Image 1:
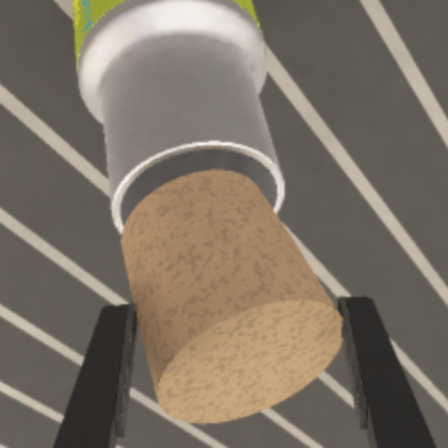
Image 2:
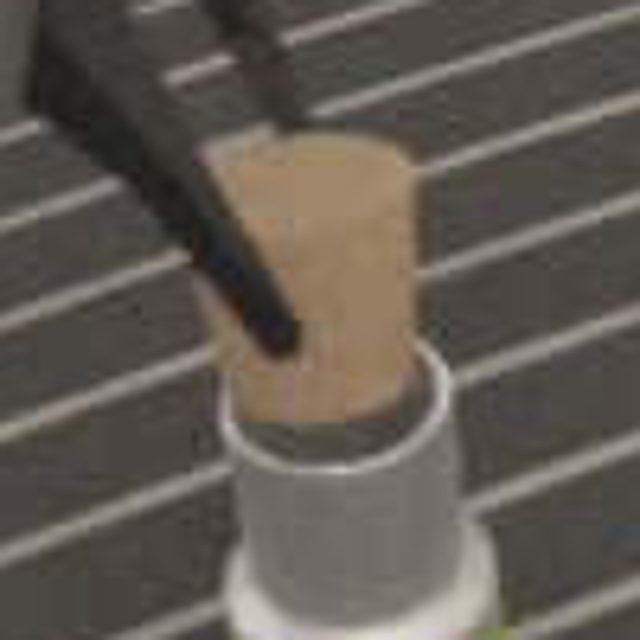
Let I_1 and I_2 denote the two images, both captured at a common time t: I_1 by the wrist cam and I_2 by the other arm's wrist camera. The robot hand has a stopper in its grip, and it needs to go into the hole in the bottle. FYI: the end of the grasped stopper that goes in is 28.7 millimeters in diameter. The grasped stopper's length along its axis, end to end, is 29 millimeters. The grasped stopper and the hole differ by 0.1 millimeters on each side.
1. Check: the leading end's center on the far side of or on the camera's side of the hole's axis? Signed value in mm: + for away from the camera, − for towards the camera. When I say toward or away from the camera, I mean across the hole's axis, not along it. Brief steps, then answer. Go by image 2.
Image 2: leading end at [320, 373], hole at [334, 393]
Image 1: leading end at [193, 224], hole at [199, 204]
Let g be the gap along the axis, d the offset away from image 2's camera, and s the offset to the right in image 2
s ≈ -1.6 mm
In image 2 it looks 2.9 mm out along the axis: 0.76 g + 0.65 d = 2.9
In image 1 it looks -1.7 mm across the axis (right is positive): 1.0 d + 0.08 s = -1.7
Solving: g = 5.2 mm, d = -1.6 mm
Final answer: -1.6

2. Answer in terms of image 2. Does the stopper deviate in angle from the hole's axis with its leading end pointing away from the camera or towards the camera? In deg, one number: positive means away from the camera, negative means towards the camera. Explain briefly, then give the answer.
Leading end at [320, 373]
20 mm back along its center line: [304, 242]
If it were straight, that would be at [303, 256]
The difference has a component of 15.9 px away from the camera
At about 4.59 px/mm, that's 15.9 / 4.59 = 3.5 mm
Its back end leans asin(3.5 / 20) = 10° that way, so its leading end points towards the camera
Final answer: -10

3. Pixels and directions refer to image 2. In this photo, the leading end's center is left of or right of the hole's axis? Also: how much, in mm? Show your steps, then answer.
Leading end at [320, 373], hole at [334, 393]
Gap along the axis ≈ 5.1 mm
Pushed straight in, it lands at [324, 402]
Its miss has a component of 11.5 px left
Scale that way ≈ 7.35 px/mm
Offset = 11.5 / 7.35 = 1.6 mm
Final answer: 1.6 mm left

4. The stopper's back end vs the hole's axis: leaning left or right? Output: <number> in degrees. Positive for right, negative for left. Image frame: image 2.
1
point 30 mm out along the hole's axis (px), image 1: [228, 353]
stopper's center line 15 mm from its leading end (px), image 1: [222, 292]
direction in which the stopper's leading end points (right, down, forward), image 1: [-0.34, -0.62, 0.71]
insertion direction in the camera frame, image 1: [-0.17, -0.66, 0.73]
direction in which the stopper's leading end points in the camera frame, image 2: [0.10, 0.75, 0.66]
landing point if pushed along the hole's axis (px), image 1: [189, 201]
